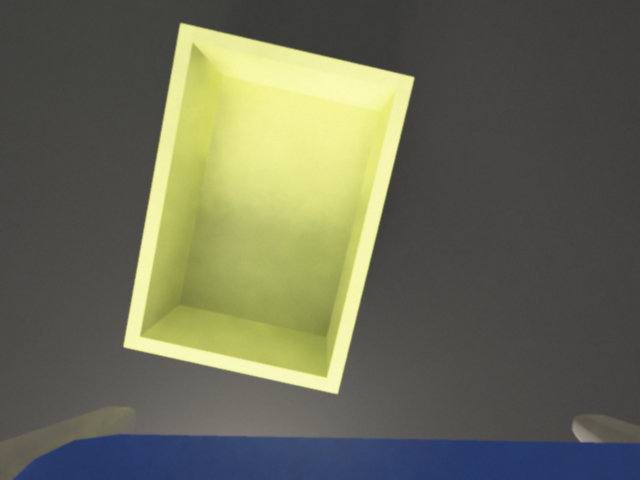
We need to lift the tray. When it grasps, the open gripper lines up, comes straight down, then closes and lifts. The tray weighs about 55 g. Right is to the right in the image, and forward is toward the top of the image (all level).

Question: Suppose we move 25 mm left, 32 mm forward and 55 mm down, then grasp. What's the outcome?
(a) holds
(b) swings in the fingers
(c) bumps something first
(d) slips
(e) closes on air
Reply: a

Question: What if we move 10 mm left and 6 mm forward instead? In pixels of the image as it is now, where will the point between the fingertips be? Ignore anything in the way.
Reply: [310, 394]

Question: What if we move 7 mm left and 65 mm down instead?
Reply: [323, 328]

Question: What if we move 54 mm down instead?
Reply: [343, 338]

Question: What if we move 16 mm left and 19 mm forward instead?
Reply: [282, 339]

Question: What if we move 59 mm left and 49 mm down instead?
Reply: [171, 342]
